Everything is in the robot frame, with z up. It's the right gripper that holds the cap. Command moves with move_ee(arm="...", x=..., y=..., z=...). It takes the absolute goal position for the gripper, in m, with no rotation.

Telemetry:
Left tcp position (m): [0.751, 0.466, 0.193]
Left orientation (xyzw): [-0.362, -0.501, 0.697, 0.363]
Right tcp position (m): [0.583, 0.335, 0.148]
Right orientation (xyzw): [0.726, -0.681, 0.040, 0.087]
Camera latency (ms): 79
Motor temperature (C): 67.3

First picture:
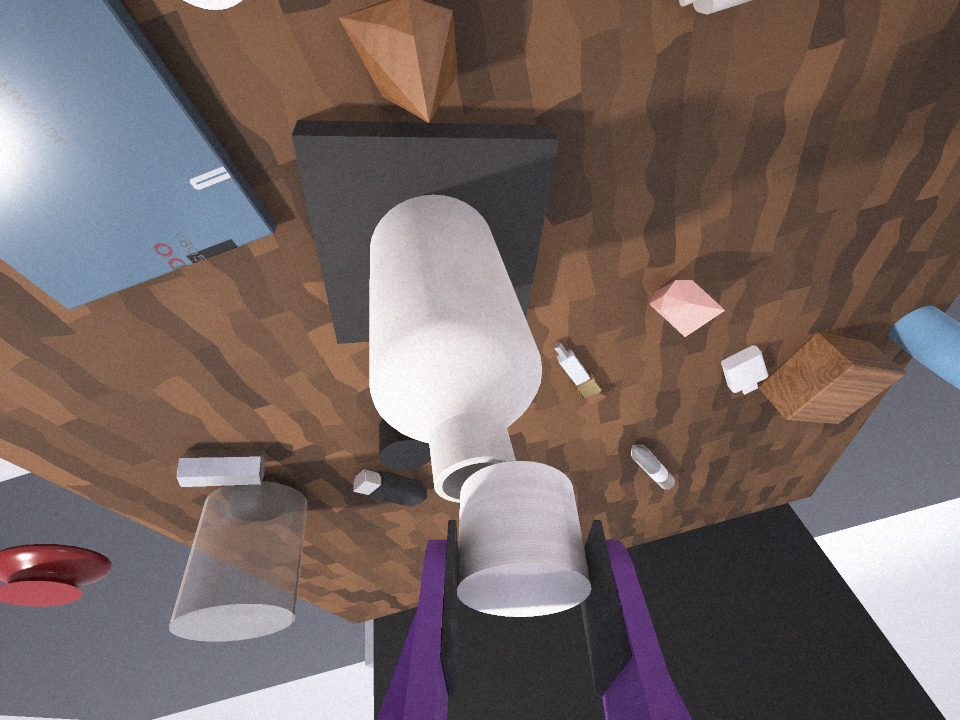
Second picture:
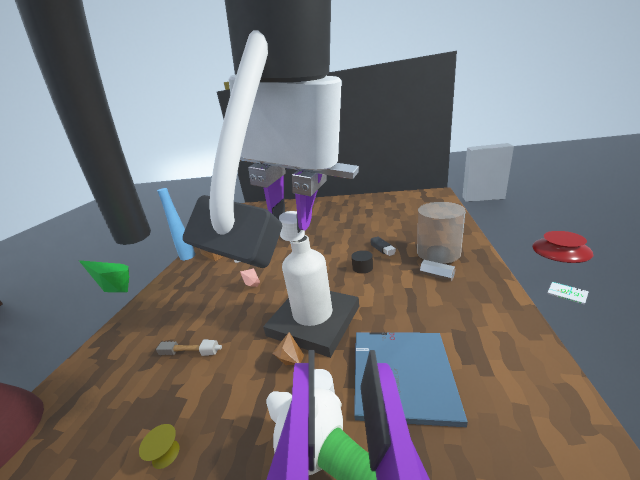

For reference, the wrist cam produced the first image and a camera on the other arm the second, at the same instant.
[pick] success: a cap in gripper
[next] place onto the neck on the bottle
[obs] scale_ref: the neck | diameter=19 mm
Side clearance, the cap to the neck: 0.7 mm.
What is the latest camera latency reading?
79 ms
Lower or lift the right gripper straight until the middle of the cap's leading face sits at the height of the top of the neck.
move_ee(arm="right", x=0.583, y=0.335, z=0.145)
